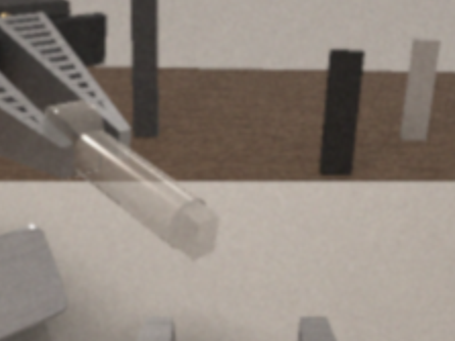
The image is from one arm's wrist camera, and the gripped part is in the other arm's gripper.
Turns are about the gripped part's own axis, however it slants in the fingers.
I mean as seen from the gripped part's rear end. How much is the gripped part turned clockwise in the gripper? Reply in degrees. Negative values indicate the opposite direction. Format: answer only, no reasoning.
-1
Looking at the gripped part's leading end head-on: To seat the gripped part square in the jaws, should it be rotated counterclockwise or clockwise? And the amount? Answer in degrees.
Counterclockwise, 1 degree
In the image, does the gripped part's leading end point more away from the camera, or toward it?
Toward
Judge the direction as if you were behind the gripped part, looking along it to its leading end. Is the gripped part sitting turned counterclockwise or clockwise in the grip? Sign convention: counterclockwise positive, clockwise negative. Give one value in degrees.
1
